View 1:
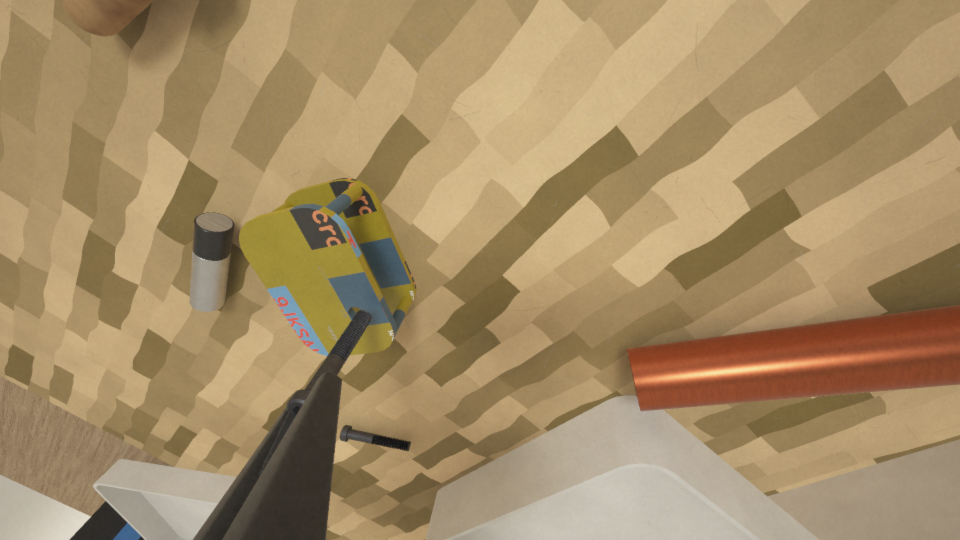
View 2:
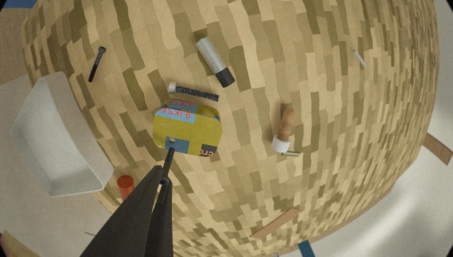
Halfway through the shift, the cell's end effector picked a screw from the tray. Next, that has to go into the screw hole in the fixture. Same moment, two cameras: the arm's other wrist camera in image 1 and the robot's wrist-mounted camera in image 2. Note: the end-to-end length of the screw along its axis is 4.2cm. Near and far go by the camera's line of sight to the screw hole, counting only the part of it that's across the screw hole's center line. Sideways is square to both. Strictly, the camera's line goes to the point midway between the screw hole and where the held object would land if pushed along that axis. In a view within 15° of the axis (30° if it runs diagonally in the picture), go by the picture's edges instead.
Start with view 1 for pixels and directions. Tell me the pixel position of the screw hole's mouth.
[356, 313]
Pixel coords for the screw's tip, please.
[364, 315]
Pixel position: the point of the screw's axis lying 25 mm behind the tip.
[332, 365]
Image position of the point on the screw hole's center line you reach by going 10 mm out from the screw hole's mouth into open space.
[344, 330]
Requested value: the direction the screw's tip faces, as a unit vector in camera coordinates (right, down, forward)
[0.15, -0.52, 0.84]
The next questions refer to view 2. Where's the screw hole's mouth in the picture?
[172, 140]
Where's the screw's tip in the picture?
[172, 149]
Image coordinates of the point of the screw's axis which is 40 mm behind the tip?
[163, 179]
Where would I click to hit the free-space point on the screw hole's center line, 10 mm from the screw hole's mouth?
[169, 146]
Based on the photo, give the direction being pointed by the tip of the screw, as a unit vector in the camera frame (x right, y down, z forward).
[-0.11, -0.45, 0.89]
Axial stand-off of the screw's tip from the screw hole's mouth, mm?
4.9 mm
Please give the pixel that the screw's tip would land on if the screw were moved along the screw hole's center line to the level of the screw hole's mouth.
[173, 146]
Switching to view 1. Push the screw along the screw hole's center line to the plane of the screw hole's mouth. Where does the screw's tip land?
[369, 307]
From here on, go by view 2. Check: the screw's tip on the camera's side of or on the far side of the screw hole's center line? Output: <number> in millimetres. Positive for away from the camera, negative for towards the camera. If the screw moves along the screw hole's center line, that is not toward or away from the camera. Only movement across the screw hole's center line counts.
6.3
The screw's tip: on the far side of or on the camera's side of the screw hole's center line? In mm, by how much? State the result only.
far side, 6.3 mm
